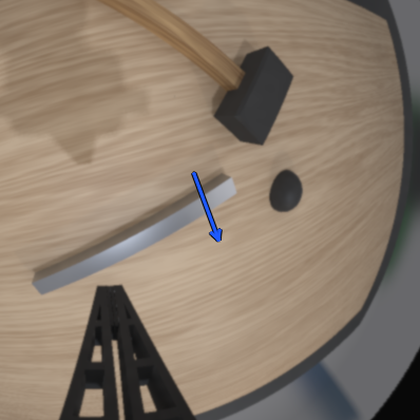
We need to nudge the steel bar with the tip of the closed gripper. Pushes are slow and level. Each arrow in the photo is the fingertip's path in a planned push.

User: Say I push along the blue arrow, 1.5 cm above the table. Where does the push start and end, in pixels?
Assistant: From (193, 173) to (218, 239)

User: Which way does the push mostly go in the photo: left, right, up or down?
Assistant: down

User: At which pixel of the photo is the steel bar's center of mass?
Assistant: (133, 239)

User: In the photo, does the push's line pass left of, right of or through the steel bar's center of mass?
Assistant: Right of it

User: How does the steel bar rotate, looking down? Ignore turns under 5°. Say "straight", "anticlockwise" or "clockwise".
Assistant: clockwise
